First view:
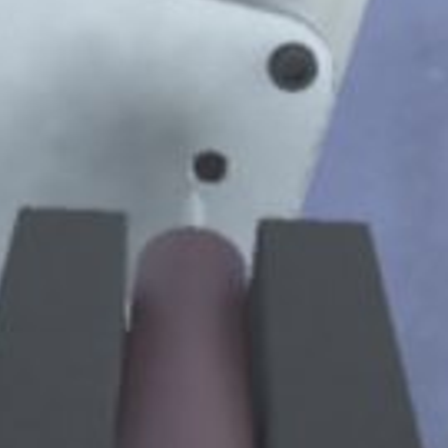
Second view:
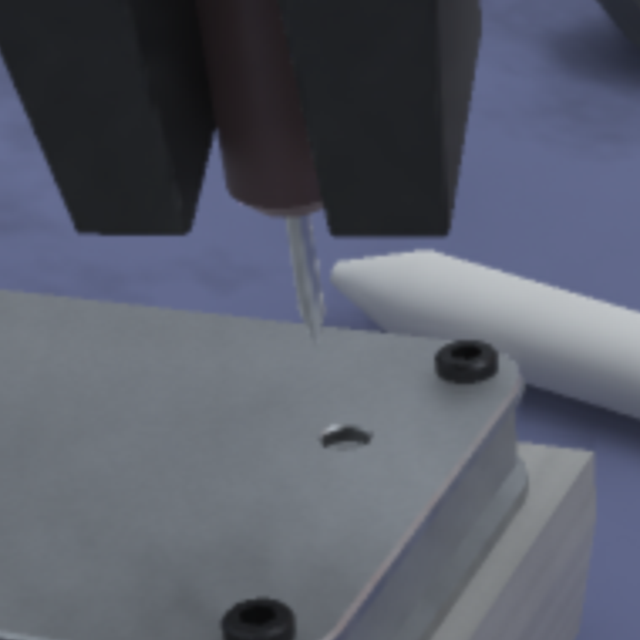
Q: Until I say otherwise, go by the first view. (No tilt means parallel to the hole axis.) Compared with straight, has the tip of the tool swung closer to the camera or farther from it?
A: closer
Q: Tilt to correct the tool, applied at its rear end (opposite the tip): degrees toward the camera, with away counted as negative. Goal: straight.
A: 6°
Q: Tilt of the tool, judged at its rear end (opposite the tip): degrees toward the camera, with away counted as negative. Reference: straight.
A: -6°
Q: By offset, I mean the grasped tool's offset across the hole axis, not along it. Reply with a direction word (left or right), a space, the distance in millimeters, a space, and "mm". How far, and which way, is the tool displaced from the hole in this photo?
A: left 1.9 mm
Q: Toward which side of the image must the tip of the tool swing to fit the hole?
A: Left
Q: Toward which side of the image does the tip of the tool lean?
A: Right
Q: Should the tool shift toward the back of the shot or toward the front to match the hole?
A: Toward the back
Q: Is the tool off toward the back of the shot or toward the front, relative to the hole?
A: Toward the front
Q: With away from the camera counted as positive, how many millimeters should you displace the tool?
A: 1.2 mm
